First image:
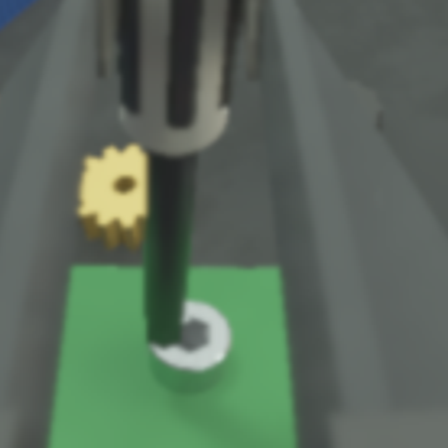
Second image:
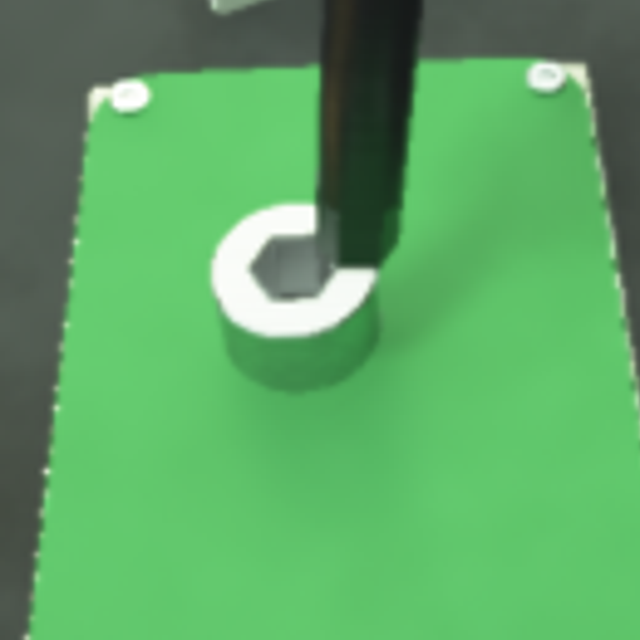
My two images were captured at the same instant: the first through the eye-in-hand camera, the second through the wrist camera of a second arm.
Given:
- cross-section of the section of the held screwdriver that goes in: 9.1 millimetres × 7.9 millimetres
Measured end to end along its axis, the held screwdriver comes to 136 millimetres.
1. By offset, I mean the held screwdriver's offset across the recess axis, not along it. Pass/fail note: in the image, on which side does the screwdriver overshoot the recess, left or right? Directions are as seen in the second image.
Right
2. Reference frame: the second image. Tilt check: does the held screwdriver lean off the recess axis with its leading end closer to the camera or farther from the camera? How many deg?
0.9° closer
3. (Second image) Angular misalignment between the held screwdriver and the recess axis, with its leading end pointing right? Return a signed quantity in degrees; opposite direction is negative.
-5.2
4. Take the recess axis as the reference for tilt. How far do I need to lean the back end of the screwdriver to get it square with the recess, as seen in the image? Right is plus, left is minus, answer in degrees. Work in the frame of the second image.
-5.2°
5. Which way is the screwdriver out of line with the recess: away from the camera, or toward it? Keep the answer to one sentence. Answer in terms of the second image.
It is out of line toward the camera.
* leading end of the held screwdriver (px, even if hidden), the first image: [163, 334]
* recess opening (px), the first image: [189, 334]
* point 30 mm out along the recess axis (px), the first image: [192, 256]
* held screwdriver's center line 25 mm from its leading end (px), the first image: [166, 275]
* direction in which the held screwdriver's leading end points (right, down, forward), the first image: [-0.02, 0.75, 0.66]
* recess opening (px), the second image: [293, 267]
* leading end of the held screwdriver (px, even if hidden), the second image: [356, 244]
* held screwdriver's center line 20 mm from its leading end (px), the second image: [365, 116]
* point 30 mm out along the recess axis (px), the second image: [269, 90]
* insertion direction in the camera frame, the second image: [0.02, 0.62, 0.78]
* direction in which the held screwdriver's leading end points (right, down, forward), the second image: [-0.07, 0.64, 0.76]
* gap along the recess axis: 0.0114 m
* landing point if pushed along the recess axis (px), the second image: [361, 305]
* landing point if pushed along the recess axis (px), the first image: [163, 361]
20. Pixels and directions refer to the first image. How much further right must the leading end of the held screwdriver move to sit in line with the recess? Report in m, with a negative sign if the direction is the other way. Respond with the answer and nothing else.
0.0059
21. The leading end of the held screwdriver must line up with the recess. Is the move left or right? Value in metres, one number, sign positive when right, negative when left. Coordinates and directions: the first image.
0.0059
